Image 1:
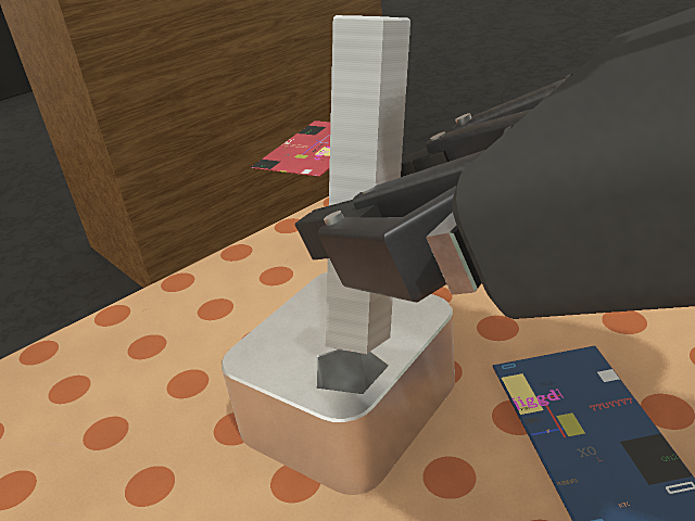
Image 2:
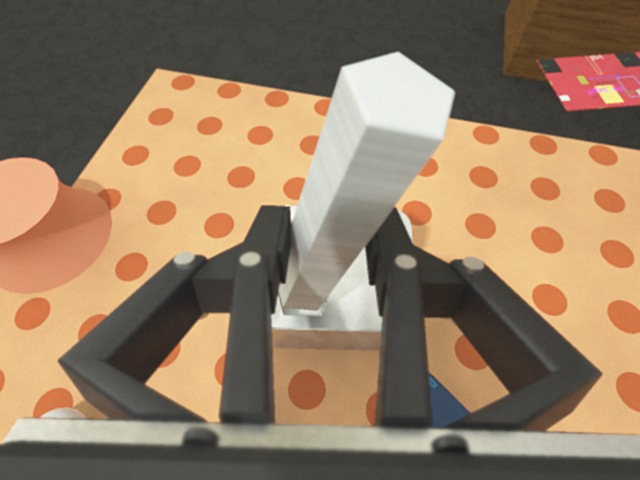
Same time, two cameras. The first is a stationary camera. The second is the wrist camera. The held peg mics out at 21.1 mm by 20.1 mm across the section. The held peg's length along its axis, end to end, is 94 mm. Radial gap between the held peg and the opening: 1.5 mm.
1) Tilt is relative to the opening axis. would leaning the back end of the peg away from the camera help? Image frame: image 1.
no
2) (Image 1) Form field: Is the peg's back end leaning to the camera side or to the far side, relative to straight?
The back end leans 10° to the far side.
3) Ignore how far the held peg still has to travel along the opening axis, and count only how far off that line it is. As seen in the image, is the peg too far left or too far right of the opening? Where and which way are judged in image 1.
Too far right
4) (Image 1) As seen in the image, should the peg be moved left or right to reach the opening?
Left
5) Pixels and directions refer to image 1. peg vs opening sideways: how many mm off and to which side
3.1 mm, right
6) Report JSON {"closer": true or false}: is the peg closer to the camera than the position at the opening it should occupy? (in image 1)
{"closer": true}
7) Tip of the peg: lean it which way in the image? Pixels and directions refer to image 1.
Right
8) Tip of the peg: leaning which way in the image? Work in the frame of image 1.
Left
